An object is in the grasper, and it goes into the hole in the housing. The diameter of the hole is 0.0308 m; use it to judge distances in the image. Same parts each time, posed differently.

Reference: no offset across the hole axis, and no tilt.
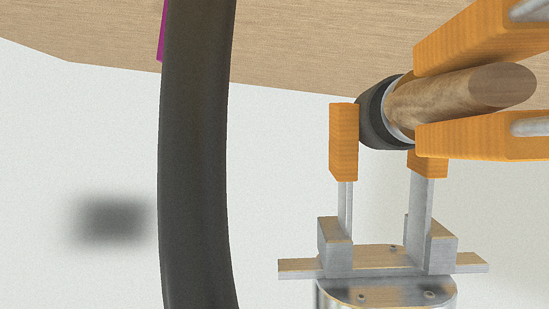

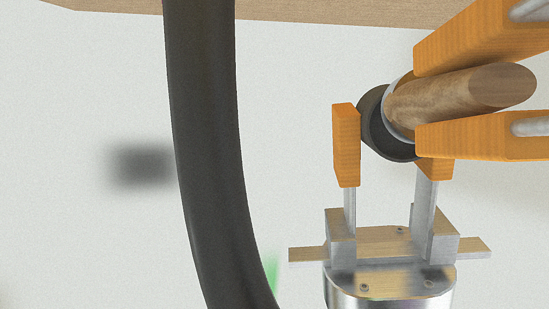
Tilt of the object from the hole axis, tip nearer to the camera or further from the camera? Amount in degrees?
0°
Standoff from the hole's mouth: 4 mm

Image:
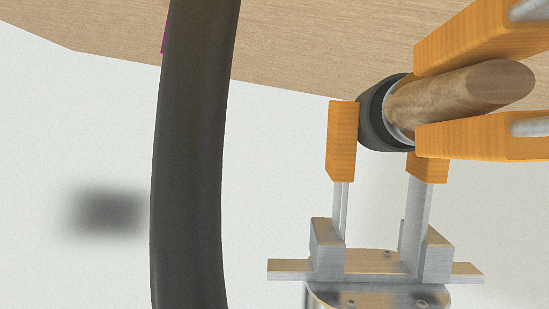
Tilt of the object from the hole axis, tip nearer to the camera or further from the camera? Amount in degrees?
1° further
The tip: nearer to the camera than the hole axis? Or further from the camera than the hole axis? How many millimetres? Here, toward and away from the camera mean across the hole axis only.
2 mm further
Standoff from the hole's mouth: 5 mm

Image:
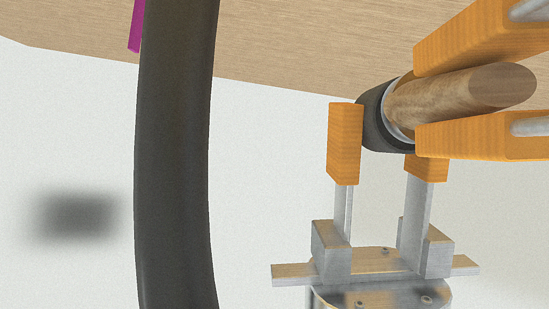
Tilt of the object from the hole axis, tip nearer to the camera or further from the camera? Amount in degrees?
5° further
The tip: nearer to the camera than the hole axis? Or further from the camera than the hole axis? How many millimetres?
1 mm nearer
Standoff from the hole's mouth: 5 mm

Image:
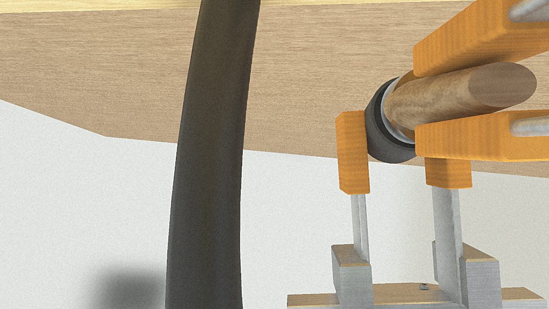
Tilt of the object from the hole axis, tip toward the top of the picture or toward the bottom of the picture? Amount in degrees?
13° up
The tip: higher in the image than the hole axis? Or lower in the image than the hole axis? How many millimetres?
0 mm
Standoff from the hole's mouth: 3 mm

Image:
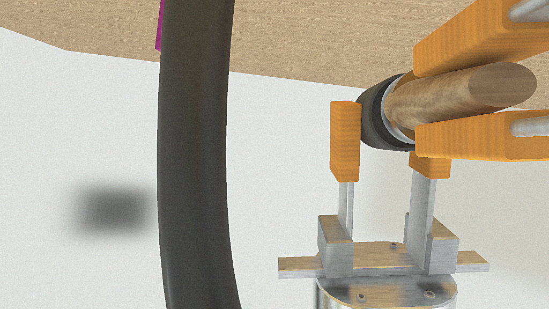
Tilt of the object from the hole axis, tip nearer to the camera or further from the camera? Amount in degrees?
0°
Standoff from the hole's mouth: 7 mm

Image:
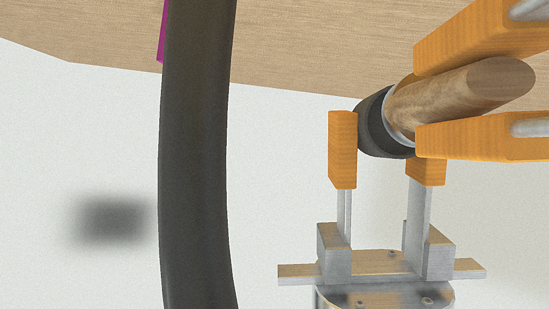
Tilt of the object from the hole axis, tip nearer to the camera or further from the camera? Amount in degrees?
0°
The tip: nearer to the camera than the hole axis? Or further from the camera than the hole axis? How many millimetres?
1 mm further
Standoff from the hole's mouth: 12 mm

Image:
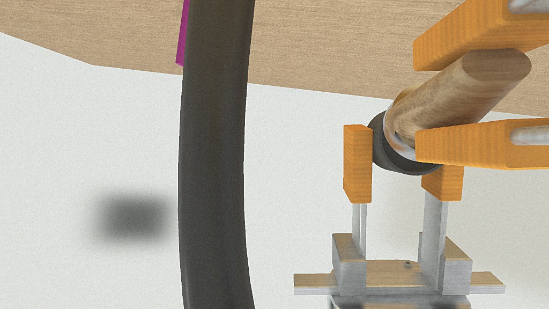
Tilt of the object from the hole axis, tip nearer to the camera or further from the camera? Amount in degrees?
3° nearer
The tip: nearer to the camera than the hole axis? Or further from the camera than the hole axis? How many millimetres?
5 mm nearer
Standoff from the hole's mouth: 14 mm
